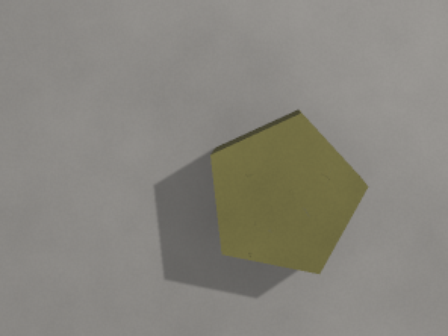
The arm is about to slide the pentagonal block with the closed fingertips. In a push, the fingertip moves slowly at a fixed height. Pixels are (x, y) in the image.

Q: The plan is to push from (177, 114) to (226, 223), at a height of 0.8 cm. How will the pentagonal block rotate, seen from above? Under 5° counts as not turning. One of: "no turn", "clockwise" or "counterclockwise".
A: counterclockwise
